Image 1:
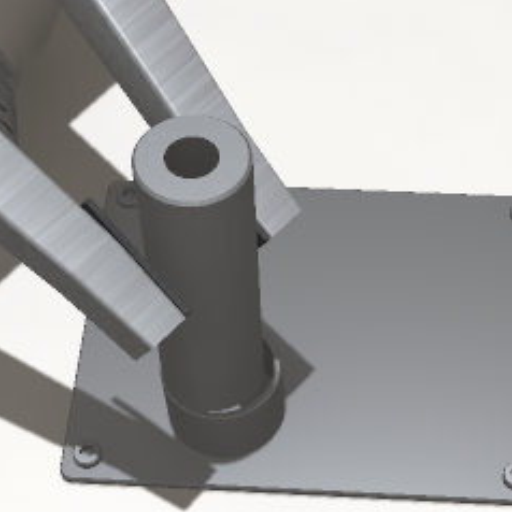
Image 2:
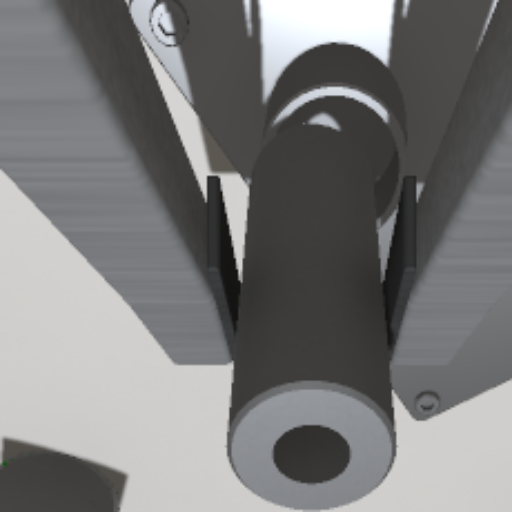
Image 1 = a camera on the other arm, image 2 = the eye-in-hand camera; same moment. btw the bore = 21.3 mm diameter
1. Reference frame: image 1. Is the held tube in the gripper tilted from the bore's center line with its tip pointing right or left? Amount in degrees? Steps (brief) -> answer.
Tip at (212, 368)
50 mm back along its center line: (195, 195)
If it were straight, that would be at (186, 203)
The difference has a component of 9.8 px right
At about 5.94 px/mm, that's 9.8 / 5.94 = 1.6 mm
Its tail end leans asin(1.6 / 50) = 2° that way, so its tip points left
Answer: left, 2 degrees
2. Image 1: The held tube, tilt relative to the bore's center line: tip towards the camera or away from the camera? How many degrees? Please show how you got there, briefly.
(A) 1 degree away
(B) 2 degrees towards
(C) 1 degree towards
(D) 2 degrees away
If it were straight, the held tube would be seen about 34° from end-on
It's seen about 36° from end-on
Its tail end leans 36 - 34 = 2° away from the camera, so its tip points towards the camera
Answer: B
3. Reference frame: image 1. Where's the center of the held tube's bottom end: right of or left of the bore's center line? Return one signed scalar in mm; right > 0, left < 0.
-1.6
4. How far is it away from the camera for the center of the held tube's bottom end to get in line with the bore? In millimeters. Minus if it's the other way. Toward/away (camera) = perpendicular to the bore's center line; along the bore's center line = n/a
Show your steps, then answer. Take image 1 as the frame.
Image 1: tip at (212, 368), bore at (220, 366)
Image 2: tip at (311, 194), bore at (333, 172)
Let g be the gap along the axis, d the offset away from image 1's camera, and s the offset to the right in image 1
s ≈ -1.6 mm
In image 1 it looks -0.2 mm out along the axis: 0.56 g + 0.83 d = -0.2
In image 2 it looks 3.2 mm out along the axis: 0.42 g - 0.7 d + 0.58 s = 3.2
Solving: g = 4.4 mm, d = -3.2 mm
Answer: +3.2
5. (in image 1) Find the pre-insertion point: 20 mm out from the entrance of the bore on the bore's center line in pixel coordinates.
(212, 307)
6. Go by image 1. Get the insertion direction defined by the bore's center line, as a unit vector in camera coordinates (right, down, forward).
[0.03, 0.46, 0.89]
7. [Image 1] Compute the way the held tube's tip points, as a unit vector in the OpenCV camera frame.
[0.00, 0.49, 0.87]
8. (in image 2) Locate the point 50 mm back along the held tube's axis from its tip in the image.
(311, 402)
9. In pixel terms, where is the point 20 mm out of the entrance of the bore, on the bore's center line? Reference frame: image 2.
(329, 239)
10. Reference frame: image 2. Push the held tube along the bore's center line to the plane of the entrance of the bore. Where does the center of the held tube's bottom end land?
(312, 180)
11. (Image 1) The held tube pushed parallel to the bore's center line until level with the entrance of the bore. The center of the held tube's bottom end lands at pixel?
(214, 381)
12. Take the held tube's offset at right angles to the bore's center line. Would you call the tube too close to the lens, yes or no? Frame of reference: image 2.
No
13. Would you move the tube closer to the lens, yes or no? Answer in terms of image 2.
Yes
